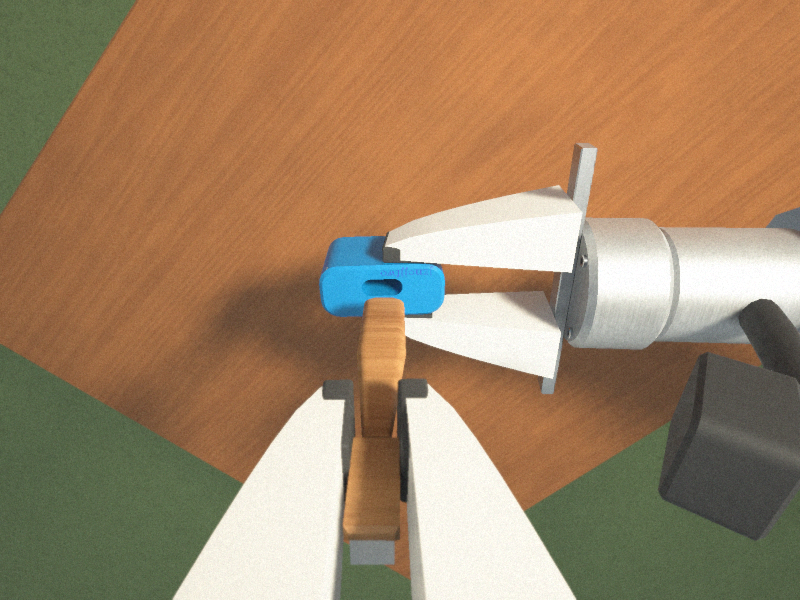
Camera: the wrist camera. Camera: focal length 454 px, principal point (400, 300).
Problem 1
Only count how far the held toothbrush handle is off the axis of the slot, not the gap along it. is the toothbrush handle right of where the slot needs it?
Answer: yes
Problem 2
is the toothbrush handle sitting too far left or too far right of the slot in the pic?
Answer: too far right
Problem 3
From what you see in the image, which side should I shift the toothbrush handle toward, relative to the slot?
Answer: The left
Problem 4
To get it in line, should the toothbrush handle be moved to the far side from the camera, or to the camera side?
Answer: To the far side from the camera, 2.0 mm.
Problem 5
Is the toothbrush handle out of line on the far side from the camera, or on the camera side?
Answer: On the camera side, 2.0 mm.
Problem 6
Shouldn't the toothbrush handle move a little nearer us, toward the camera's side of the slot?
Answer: No
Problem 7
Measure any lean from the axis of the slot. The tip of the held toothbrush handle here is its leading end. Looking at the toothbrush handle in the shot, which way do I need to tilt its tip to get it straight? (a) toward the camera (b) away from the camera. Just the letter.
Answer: a
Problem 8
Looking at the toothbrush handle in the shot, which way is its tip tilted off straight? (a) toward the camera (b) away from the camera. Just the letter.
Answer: b
